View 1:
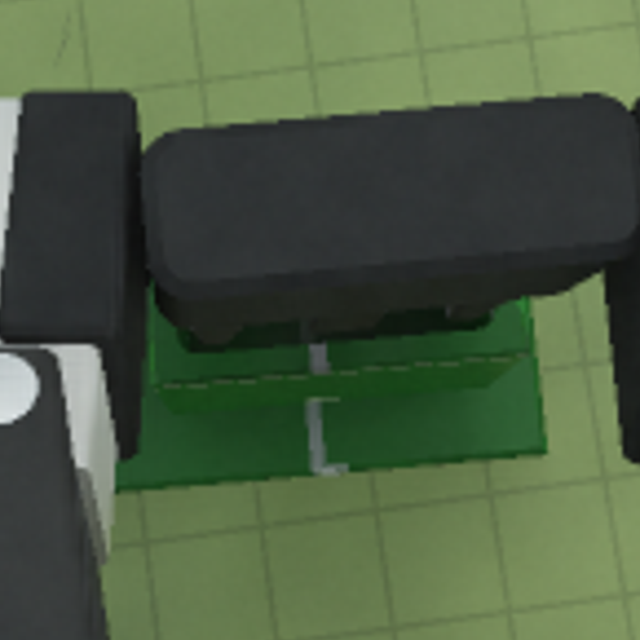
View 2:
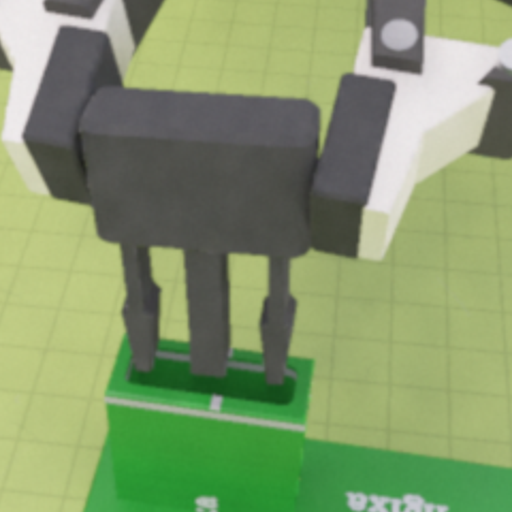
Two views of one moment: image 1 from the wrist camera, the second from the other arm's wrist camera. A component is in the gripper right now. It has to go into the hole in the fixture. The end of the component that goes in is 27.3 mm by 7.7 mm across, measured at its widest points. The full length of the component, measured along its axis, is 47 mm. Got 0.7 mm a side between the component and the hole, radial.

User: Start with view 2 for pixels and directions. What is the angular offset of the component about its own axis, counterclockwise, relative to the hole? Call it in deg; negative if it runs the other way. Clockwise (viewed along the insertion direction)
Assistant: +1

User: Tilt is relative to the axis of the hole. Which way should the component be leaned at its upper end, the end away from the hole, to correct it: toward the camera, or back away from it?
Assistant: Toward the camera

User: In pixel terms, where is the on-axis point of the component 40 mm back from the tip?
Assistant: [202, 158]

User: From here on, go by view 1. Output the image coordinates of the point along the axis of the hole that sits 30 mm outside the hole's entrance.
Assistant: [347, 231]

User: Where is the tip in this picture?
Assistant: [335, 288]

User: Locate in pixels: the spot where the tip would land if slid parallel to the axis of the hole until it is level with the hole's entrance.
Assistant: [334, 294]

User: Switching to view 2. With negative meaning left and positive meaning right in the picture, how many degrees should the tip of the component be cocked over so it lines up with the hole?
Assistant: -2°

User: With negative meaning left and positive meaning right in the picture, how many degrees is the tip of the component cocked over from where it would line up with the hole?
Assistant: 2°

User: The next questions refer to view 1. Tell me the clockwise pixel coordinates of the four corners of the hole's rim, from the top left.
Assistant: [170, 256], [486, 228], [497, 328], [178, 355]

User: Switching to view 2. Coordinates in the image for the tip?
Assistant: [211, 360]

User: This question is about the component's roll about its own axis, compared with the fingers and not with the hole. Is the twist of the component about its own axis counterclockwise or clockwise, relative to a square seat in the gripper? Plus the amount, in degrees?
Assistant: Counterclockwise, 6°

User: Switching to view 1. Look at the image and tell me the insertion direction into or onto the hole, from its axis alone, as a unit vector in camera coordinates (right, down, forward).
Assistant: [0.00, 0.18, 0.98]

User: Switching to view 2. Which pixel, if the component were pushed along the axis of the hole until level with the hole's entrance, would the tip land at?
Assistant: [211, 373]

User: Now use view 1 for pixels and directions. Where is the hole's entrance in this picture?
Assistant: [333, 292]

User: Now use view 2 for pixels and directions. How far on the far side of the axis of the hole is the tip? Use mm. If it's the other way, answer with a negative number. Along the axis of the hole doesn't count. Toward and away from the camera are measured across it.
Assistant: +0.2

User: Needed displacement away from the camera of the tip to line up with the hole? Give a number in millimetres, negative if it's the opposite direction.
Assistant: -0.2

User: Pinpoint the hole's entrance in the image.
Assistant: [211, 374]

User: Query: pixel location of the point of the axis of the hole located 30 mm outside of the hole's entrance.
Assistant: [212, 240]

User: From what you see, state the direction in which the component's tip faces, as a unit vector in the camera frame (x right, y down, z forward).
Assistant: [0.04, 0.65, 0.76]

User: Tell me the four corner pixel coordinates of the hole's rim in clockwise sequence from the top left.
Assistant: [134, 343], [299, 366], [292, 407], [122, 382]

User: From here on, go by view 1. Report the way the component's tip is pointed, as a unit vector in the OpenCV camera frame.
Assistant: [-0.05, 0.16, 0.99]

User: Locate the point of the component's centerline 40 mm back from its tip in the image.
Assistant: [384, 212]

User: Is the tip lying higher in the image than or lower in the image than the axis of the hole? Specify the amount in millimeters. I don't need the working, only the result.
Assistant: Lower, 0.2 mm
